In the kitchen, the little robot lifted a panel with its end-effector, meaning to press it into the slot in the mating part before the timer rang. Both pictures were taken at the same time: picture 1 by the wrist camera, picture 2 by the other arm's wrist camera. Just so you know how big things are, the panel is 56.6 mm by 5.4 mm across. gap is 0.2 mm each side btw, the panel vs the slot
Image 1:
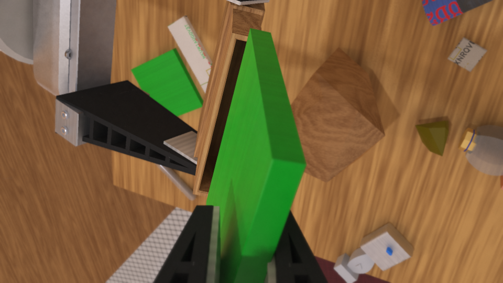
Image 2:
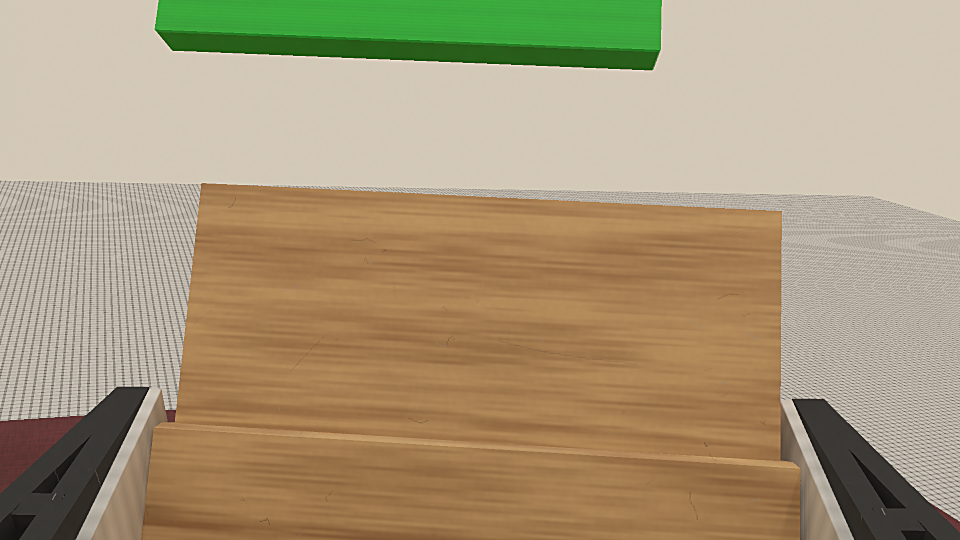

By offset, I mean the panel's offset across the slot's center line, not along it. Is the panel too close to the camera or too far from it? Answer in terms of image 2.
Too far

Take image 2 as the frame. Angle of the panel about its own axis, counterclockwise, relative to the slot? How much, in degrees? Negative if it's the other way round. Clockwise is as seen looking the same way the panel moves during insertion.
0

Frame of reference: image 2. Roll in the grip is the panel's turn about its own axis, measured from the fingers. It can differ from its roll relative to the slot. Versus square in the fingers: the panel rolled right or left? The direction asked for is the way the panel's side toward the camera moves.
Left

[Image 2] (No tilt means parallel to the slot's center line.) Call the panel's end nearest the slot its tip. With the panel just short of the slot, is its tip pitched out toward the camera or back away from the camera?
Out toward the camera
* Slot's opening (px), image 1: [224, 123]
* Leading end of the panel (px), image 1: [235, 124]
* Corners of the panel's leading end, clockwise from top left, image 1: [250, 27], [270, 32], [223, 203], [206, 200]
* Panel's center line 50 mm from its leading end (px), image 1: [243, 251]
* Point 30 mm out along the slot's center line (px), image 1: [221, 177]
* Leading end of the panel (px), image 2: [406, 51]
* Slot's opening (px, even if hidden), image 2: [488, 206]
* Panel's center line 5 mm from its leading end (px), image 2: [410, 10]
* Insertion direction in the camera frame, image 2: [-0.06, 0.98, -0.17]
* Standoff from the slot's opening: 18 mm
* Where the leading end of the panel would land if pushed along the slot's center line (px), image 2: [395, 204]
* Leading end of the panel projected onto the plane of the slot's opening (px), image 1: [235, 96]

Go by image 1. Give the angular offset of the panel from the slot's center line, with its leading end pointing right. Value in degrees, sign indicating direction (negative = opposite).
-2

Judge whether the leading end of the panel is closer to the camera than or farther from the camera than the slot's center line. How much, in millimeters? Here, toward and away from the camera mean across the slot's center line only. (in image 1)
Closer, 10 mm

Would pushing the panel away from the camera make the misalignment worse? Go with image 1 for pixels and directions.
No
